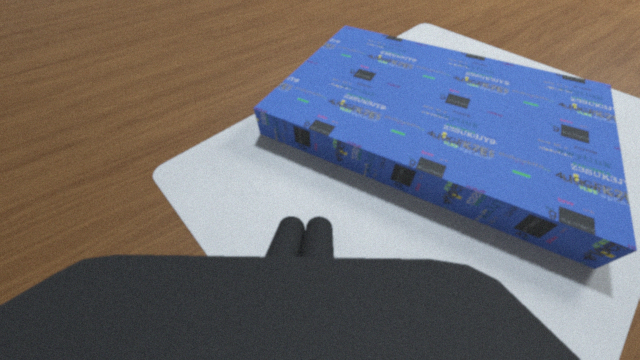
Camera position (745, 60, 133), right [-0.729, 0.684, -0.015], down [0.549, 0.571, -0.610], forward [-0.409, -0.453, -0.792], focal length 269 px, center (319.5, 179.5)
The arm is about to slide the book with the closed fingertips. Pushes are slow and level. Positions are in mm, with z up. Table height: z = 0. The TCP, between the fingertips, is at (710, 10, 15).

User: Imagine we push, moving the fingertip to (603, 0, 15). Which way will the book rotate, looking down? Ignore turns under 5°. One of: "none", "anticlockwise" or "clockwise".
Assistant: none

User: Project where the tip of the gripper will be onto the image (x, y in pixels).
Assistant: (416, 120)
